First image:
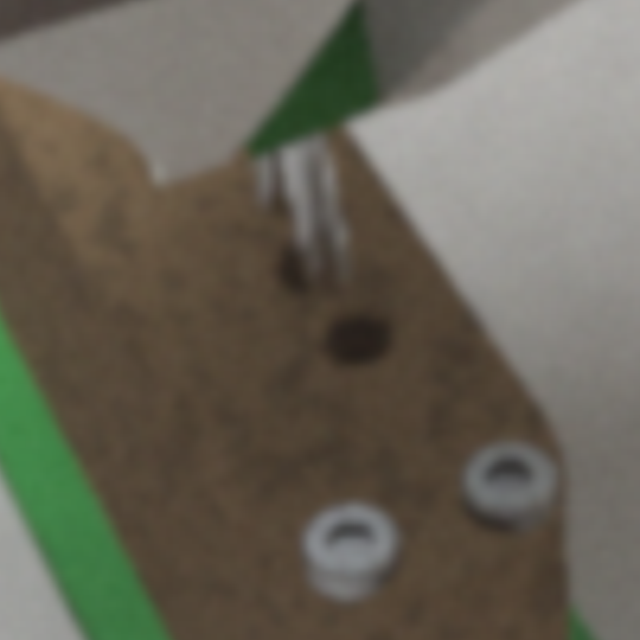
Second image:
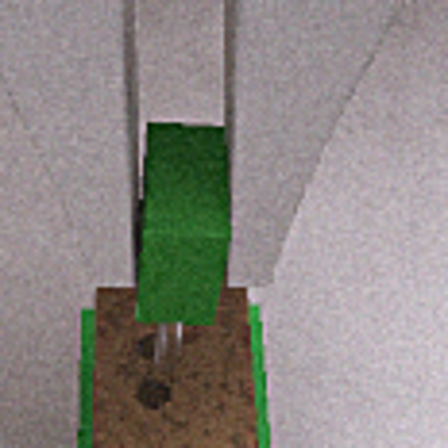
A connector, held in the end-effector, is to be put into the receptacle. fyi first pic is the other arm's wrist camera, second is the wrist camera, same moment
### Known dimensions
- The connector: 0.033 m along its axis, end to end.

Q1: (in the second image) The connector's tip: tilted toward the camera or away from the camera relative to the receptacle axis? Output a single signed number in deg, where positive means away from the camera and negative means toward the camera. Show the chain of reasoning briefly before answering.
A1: If it were straight, the connector would be seen about 35° from end-on
It's seen about 34° from end-on
Its rear end leans 35 - 34 = 1° toward the camera, so its tip points away from the camera
Answer: 1
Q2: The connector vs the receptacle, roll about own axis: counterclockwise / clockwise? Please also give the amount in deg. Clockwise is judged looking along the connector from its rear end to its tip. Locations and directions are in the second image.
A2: Clockwise, 1 deg
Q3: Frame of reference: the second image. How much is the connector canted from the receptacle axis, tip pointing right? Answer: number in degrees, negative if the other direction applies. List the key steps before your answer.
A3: Tip at (164, 340)
30 mm back along its center line: (185, 191)
If it were straight, that would be at (160, 187)
The difference has a component of 24.4 px right
At about 9.21 px/mm, that's 24.4 / 9.21 = 2.6 mm
Its rear end leans asin(2.6 / 30) = 5° that way, so its tip points left
Answer: -5
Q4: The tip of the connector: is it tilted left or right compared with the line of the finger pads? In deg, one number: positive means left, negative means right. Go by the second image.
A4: 5
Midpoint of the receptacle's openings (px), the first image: (333, 299)
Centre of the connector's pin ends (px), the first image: (305, 237)
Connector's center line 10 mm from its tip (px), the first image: (283, 128)
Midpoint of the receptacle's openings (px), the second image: (153, 367)
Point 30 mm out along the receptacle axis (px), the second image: (147, 226)
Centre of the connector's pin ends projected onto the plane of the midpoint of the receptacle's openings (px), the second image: (165, 367)
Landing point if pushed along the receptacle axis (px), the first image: (311, 308)
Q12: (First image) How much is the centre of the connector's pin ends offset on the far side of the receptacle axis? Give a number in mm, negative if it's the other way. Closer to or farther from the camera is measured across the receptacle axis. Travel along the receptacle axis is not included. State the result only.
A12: -0.6
